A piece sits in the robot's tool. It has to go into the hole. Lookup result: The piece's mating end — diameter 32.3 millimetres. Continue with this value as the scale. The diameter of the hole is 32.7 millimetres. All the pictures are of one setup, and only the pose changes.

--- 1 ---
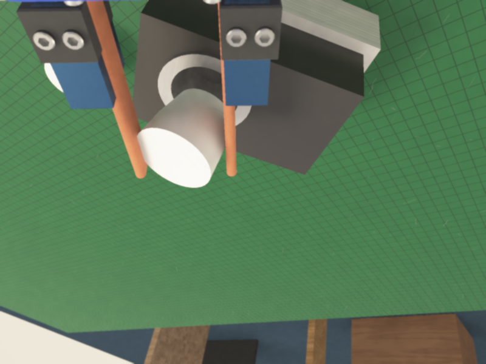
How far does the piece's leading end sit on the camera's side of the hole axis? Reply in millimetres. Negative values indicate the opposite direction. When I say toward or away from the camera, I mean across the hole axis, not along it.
1
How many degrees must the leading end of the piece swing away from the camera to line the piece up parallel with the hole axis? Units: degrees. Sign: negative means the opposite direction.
4
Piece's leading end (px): (204, 113)
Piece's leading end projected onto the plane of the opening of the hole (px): (210, 96)
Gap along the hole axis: 12 mm

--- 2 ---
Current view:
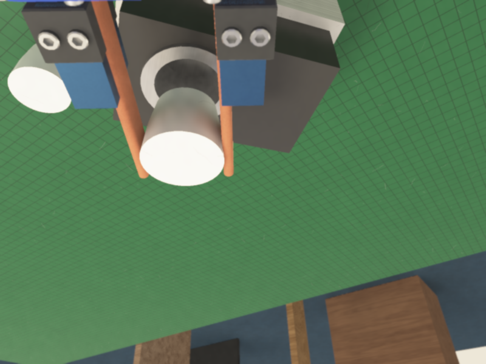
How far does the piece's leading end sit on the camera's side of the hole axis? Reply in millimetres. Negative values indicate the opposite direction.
0
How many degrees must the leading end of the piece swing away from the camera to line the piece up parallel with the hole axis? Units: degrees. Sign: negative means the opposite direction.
0
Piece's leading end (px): (186, 111)
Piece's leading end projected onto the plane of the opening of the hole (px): (188, 87)
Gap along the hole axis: 17 mm

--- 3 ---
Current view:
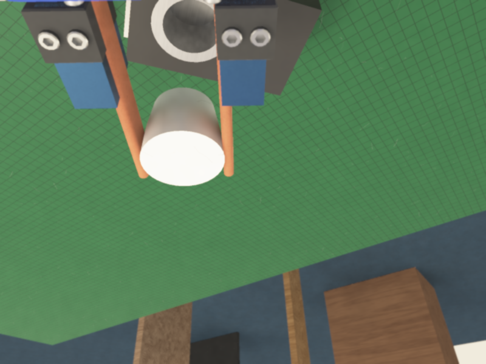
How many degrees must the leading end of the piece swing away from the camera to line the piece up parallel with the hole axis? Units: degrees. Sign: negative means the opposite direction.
-1
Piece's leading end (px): (184, 111)
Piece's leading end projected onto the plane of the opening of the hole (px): (191, 27)
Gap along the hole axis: 68 mm

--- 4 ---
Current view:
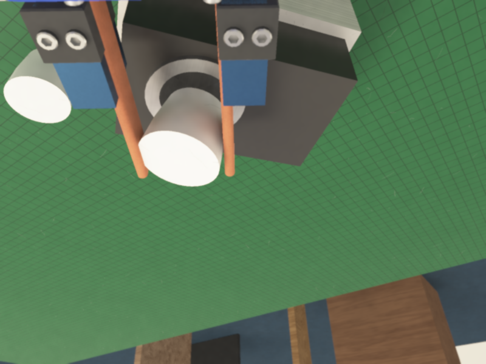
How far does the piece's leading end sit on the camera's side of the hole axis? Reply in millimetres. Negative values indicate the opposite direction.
-4
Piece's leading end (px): (196, 111)
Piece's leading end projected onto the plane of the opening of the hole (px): (196, 107)
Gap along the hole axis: 3 mm

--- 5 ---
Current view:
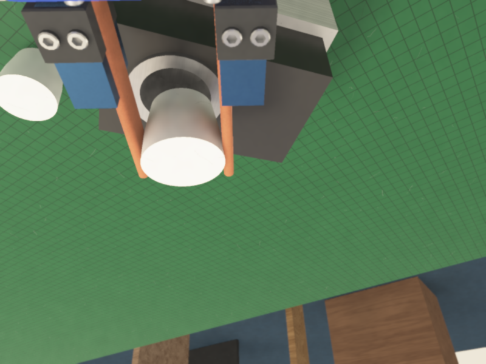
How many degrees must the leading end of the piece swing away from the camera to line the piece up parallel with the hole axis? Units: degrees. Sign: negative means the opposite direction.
4
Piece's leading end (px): (182, 110)
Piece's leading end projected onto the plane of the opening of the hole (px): (183, 97)
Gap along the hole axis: 9 mm

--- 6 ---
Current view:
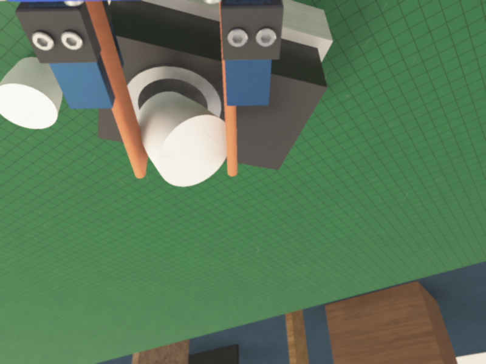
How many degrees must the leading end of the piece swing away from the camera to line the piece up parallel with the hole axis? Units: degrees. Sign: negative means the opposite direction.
-18
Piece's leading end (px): (164, 119)
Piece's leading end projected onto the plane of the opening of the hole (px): (166, 106)
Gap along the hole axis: 9 mm

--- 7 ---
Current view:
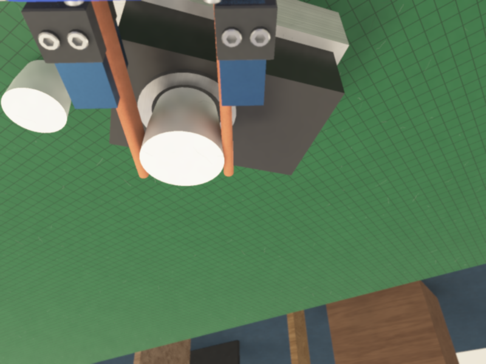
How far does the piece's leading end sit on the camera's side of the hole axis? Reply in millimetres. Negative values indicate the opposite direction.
3
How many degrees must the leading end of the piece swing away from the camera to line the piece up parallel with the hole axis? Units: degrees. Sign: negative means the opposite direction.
0
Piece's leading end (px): (186, 111)
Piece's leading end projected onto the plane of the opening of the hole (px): (186, 108)
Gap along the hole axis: 2 mm

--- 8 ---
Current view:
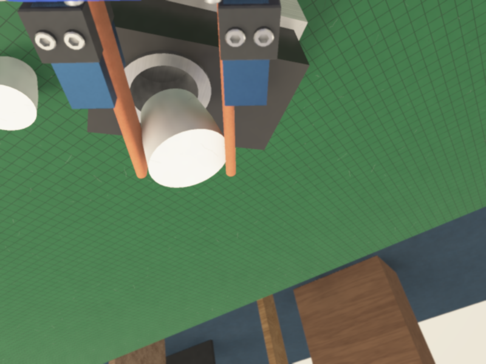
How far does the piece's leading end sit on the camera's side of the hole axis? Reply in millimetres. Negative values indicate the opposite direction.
3
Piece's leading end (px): (170, 113)
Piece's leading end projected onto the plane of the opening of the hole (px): (168, 88)
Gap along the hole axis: 17 mm
